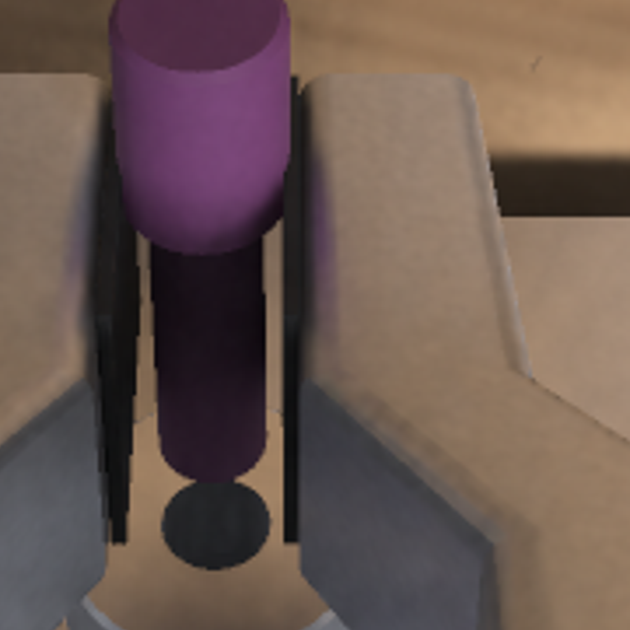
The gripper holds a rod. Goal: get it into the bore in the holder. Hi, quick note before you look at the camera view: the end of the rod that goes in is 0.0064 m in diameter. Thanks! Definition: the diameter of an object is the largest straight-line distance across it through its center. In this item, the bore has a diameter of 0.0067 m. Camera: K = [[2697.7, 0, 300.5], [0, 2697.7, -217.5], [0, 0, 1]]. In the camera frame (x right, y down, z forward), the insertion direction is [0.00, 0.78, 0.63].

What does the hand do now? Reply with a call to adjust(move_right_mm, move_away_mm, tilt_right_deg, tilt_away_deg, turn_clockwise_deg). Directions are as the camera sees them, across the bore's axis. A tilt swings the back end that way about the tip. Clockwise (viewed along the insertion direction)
adjust(0.0, 0.0, 0, 0, 0)

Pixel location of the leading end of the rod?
[212, 438]

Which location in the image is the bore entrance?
[216, 523]

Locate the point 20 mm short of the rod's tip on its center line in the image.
[205, 208]

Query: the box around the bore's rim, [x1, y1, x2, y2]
[161, 478, 270, 569]

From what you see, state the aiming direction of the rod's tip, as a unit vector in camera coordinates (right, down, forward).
[0.00, 0.78, 0.63]

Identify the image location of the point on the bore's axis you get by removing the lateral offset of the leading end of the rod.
[213, 438]

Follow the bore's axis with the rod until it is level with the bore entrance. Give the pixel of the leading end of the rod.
[215, 523]
